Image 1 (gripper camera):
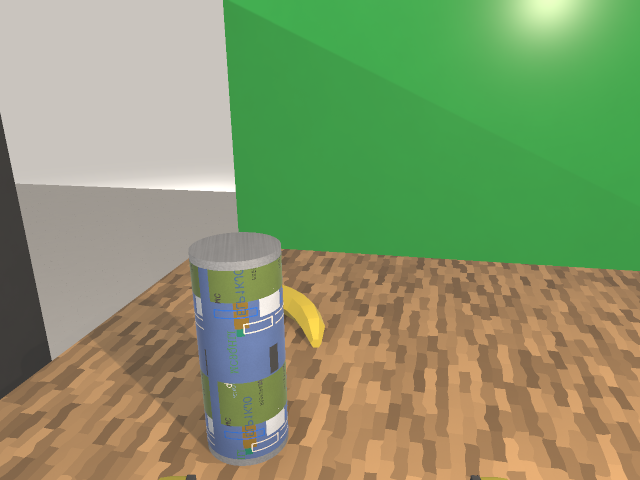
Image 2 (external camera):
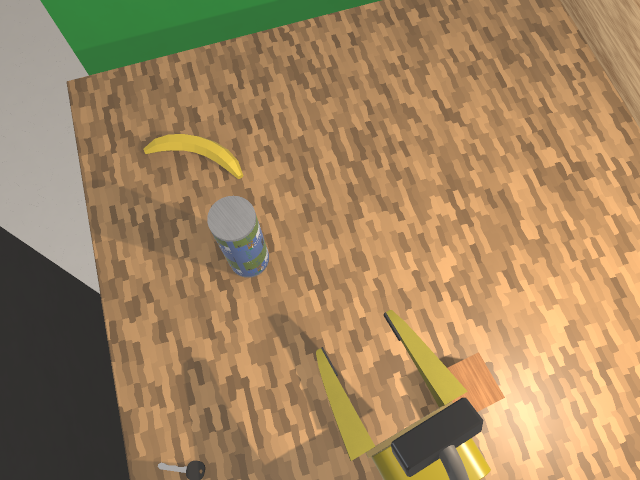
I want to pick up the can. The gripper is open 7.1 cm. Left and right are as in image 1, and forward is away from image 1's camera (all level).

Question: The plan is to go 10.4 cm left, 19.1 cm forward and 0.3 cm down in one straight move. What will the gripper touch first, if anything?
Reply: The can
